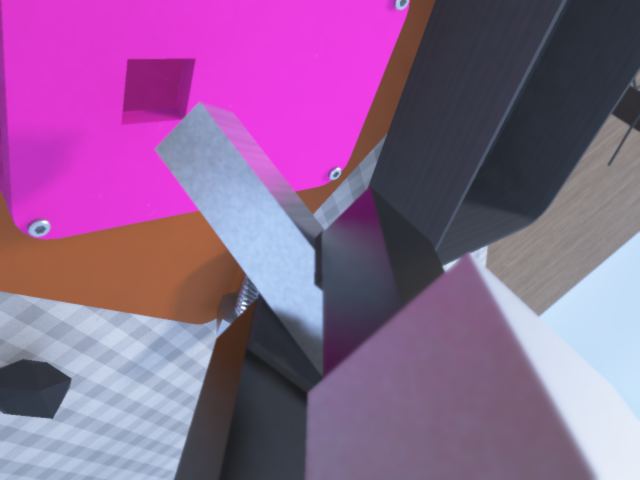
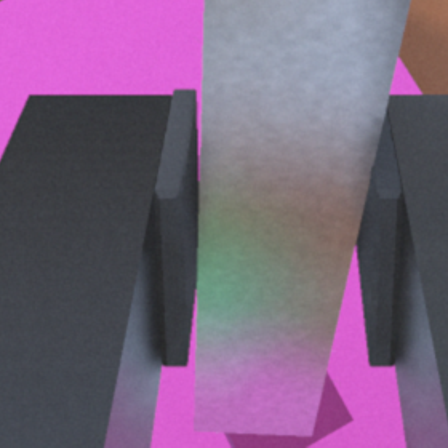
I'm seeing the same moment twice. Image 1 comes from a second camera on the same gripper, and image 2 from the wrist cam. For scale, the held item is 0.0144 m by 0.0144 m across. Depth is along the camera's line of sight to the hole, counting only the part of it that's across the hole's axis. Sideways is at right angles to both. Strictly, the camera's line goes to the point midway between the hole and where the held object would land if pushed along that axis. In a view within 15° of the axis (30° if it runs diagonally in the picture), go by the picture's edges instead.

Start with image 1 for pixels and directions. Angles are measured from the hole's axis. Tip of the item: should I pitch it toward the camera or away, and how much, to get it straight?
Away, 20.0°

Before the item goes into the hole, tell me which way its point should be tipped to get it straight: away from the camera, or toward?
Away

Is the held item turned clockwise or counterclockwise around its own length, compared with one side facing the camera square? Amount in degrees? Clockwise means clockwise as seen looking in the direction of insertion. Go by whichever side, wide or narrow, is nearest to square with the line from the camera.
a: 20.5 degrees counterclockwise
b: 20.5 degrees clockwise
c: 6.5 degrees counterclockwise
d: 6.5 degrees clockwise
a

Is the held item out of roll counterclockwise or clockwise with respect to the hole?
Clockwise

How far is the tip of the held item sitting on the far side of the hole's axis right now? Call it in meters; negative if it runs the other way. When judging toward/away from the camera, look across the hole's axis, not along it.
0.0005

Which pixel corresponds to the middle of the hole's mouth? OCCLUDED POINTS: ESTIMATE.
(158,91)

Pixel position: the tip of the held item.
(195,130)

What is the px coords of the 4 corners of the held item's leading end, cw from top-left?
(199,101), (233,112), (191,155), (154,149)

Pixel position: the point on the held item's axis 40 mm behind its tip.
(304,274)

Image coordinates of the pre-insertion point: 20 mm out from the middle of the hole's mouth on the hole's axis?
(199,139)

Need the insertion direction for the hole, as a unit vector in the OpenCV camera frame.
[-0.58, -0.65, 0.49]

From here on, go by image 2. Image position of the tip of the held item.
(254,377)

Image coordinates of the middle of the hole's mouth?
(272,396)

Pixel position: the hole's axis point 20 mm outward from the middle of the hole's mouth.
(254,380)

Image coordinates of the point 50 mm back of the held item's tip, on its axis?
(280,153)

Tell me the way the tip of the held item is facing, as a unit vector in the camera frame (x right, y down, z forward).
[-0.06, 0.62, 0.78]

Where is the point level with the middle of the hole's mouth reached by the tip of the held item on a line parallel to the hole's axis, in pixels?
(269,390)

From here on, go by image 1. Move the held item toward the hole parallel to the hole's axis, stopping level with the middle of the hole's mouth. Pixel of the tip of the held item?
(161,91)
